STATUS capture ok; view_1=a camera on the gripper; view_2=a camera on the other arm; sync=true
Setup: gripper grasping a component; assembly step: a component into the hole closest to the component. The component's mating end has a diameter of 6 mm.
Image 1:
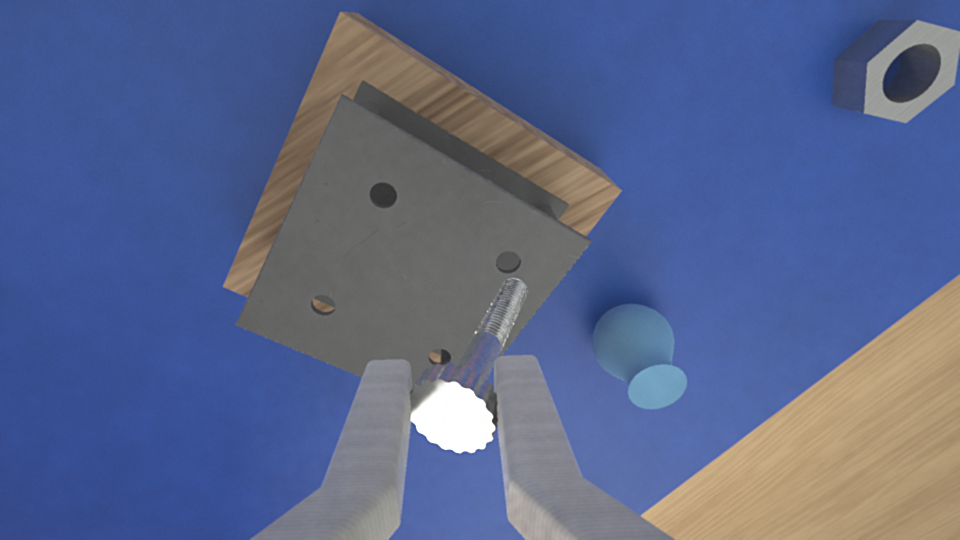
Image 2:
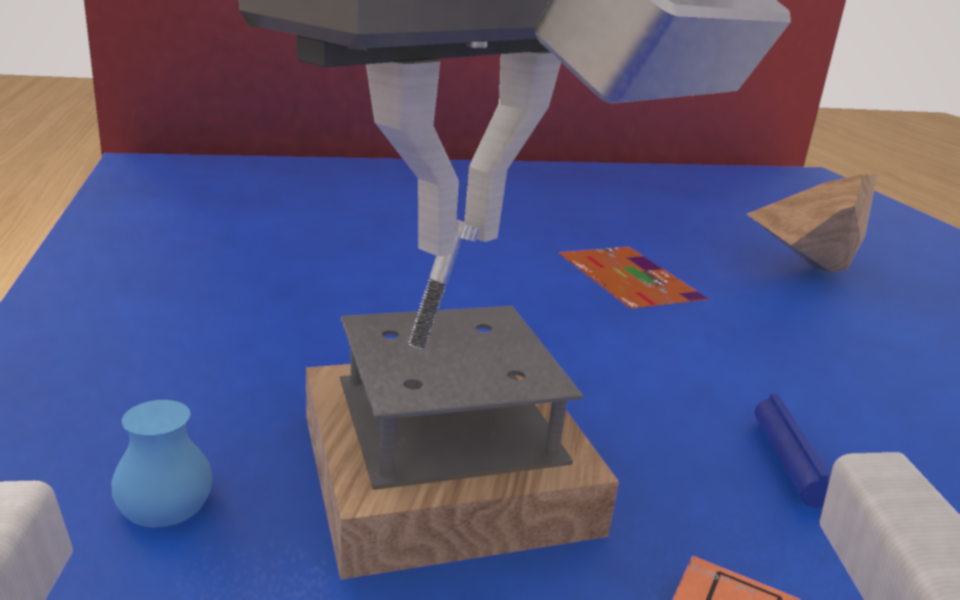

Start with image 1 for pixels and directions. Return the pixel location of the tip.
[515, 288]
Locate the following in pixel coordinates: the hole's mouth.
[508, 262]
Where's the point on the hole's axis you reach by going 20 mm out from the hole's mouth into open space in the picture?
[518, 305]
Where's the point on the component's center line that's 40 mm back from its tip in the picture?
[451, 412]
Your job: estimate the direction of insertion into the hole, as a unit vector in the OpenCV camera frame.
[-0.04, -0.46, 0.89]
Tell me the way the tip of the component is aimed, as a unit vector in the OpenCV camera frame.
[0.33, -0.43, 0.84]
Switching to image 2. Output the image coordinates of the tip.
[416, 346]
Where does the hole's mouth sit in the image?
[413, 384]
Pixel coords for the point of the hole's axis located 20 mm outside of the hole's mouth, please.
[416, 328]
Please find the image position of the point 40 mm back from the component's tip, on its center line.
[456, 224]
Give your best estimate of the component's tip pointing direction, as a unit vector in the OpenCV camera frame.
[-0.32, 0.94, 0.14]
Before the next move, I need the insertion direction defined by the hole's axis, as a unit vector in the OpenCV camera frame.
[-0.08, 0.91, 0.41]
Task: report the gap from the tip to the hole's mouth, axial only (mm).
14.0 mm
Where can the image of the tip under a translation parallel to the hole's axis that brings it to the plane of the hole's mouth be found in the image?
[414, 385]
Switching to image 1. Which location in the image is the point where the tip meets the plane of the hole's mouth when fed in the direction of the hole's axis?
[508, 260]
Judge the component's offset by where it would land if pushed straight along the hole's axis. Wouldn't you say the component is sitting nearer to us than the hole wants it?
Yes
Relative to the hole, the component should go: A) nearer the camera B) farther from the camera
B
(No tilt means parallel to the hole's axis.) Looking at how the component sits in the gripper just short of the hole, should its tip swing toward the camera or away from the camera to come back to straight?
Its tip should swing 6° toward the camera.
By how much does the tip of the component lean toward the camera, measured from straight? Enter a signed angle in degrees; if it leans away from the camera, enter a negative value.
-6°
